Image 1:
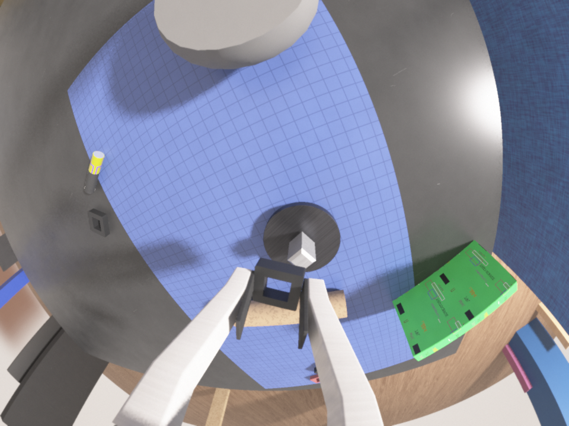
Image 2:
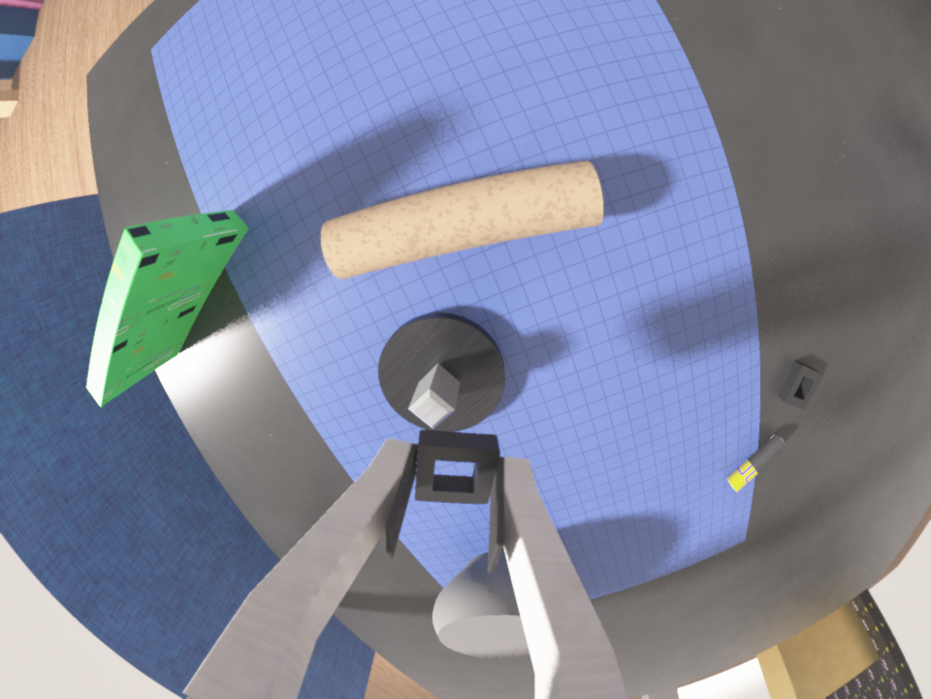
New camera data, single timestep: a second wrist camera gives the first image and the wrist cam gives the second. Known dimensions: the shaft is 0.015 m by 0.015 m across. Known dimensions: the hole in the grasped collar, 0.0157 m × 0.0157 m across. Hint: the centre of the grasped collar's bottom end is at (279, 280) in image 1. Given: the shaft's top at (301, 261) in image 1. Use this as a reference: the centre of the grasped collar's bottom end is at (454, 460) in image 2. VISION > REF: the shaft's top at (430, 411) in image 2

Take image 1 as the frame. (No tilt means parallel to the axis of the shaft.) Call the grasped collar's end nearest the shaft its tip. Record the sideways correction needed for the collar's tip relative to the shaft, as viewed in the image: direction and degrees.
Left, 7°
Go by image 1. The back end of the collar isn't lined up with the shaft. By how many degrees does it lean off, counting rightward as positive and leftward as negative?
-7°
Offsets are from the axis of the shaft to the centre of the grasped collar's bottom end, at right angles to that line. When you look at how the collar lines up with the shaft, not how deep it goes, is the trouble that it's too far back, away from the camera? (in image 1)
No
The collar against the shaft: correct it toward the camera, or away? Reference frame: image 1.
away
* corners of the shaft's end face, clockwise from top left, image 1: (290, 261), (301, 253), (312, 262), (301, 270)
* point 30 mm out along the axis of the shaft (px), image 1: (300, 289)
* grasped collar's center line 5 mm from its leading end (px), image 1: (278, 285)
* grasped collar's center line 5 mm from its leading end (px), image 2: (455, 469)
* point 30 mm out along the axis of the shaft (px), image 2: (418, 454)
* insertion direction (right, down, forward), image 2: [0.07, -0.38, 0.92]
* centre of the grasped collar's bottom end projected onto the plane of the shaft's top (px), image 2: (460, 421)
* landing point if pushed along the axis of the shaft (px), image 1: (283, 256)
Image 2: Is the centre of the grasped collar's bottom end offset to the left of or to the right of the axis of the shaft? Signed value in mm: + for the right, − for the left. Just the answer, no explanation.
14
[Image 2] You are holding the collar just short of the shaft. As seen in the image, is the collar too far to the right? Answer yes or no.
Yes
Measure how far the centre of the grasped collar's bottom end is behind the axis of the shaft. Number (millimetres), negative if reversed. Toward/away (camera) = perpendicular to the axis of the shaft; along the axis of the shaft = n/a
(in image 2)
1
